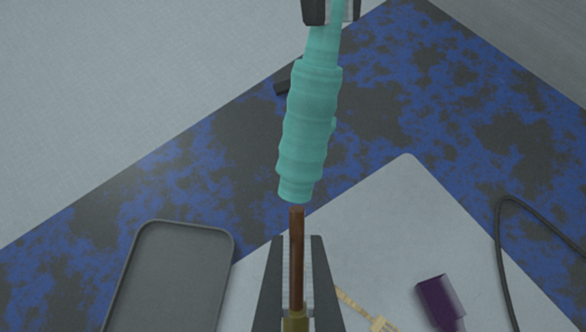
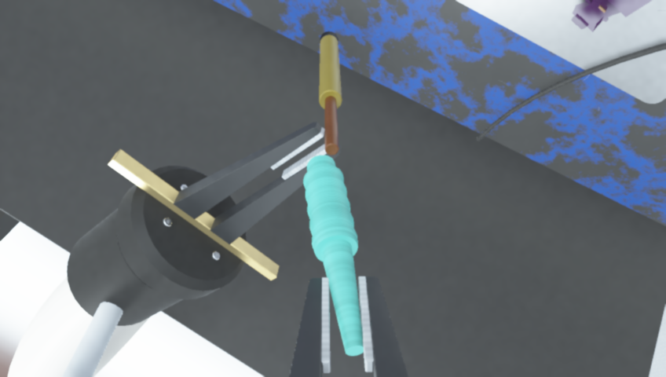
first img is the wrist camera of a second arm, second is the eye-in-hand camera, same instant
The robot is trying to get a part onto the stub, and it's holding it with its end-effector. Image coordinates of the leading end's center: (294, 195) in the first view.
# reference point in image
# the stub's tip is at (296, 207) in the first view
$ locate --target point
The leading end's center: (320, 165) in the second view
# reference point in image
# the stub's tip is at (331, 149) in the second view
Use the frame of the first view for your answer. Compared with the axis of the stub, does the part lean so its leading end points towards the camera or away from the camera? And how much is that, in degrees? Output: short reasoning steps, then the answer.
If it were straight, the part would be seen about 62° from end-on
It's seen about 64° from end-on
Its rear end leans 64 - 62 = 2° away from the camera, so its leading end points towards the camera
So: 2° towards
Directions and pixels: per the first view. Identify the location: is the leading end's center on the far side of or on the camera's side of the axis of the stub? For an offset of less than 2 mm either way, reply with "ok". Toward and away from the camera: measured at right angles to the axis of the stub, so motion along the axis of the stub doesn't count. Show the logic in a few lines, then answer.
The first view: leading end at (294, 195), stub at (296, 207)
The second view: leading end at (320, 165), stub at (331, 149)
Let g be the gap along the axis, d the offset away from the first view's camera, and s the offset to the right in the first view
s ≈ -1.0 mm
In the first view it looks 4.5 mm out along the axis: 0.87 g + 0.49 d = 4.5
In the second view it looks 6.7 mm out along the axis: 0.53 g - 0.54 d + 0.66 s = 6.7
Solving: g = 8.3 mm, d = -5.5 mm
So: Camera's side
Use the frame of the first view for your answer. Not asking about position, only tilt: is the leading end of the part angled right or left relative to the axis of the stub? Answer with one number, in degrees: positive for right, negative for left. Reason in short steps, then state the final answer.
Leading end at (294, 195)
50 mm back along its center line: (320, 58)
If it were straight, that would be at (294, 56)
The difference has a component of 25.5 px right
At about 3.12 px/mm, that's 25.5 / 3.12 = 8.2 mm
Its rear end leans asin(8.2 / 50) = 9° that way, so its leading end points left
So: -9
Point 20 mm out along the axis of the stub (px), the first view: (297, 160)
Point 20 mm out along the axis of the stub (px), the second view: (332, 175)
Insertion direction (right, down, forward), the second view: [-0.02, -0.59, 0.81]
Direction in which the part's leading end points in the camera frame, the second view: [-0.14, -0.67, 0.73]
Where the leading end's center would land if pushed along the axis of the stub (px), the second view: (320, 155)
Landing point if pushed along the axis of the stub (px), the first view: (294, 215)
